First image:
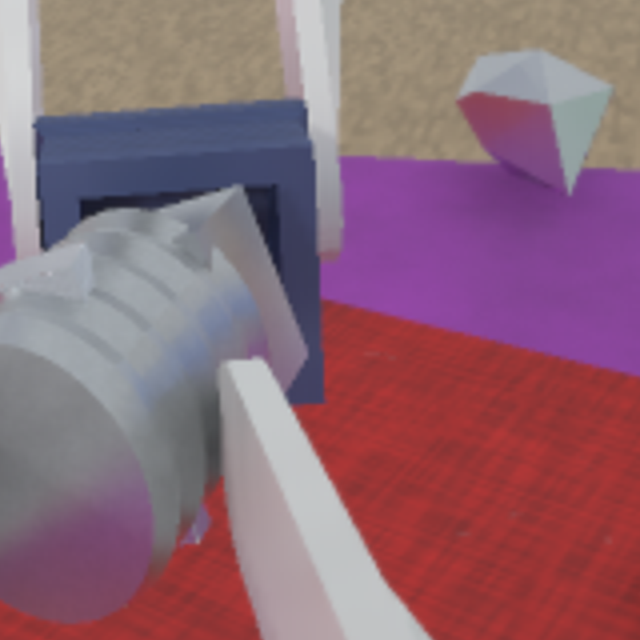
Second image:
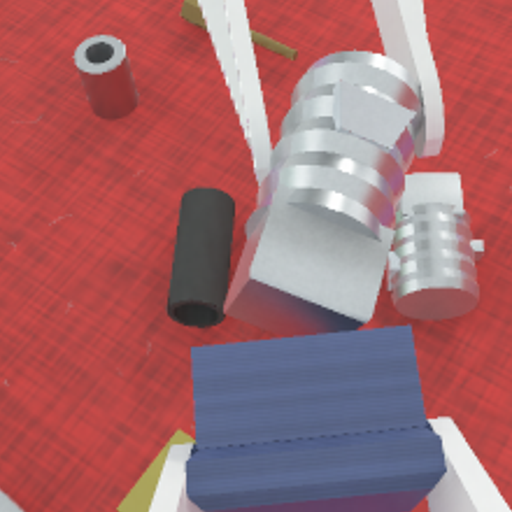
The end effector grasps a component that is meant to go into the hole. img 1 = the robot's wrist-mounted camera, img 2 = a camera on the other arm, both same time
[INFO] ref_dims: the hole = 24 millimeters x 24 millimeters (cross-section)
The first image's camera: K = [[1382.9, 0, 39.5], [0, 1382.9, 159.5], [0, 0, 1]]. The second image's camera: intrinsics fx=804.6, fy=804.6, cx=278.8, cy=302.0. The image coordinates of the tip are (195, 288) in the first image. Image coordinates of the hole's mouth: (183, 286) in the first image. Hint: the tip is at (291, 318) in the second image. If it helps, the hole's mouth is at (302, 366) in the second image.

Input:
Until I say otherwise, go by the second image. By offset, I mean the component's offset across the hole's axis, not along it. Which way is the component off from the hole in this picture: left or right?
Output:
left
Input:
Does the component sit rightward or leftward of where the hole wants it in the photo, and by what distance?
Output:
Leftward, 1.1 mm
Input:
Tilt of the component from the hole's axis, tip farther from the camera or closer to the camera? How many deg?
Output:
3.1° closer
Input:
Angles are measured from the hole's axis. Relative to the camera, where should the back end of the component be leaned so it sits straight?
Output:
Toward the camera
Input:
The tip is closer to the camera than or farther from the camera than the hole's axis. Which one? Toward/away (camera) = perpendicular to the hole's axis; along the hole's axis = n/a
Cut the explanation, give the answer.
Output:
Closer
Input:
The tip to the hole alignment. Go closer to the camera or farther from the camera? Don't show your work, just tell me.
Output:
Farther
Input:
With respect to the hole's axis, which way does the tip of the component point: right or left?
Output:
Left
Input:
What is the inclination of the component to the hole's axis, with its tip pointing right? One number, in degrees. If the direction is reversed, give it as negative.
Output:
-21.8
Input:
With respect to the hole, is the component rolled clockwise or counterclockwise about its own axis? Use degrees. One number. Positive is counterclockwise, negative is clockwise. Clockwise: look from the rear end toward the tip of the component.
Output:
18.6
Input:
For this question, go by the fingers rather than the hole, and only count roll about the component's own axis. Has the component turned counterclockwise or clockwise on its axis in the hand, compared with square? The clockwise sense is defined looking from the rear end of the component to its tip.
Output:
Counterclockwise
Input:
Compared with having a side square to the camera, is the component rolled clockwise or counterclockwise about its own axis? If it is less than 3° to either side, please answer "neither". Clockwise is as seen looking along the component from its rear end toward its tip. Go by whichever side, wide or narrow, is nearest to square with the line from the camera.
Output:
Counterclockwise
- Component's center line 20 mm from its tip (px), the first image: (135, 358)
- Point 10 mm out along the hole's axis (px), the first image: (188, 313)
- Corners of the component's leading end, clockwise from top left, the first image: (91, 232), (241, 187), (305, 347), (153, 382)
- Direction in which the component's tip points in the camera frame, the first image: [0.41, -0.28, 0.87]
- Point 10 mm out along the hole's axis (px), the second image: (296, 311)
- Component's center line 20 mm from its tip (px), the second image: (322, 218)
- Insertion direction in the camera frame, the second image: [0.09, 0.93, -0.35]
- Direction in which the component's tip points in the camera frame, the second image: [-0.29, 0.88, -0.37]
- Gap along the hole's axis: 8.0 mm
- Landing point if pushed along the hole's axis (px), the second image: (295, 363)
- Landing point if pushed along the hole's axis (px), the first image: (191, 267)
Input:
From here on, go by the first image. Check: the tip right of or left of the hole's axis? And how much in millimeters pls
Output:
1.4 mm right
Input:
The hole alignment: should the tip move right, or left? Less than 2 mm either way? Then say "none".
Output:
none
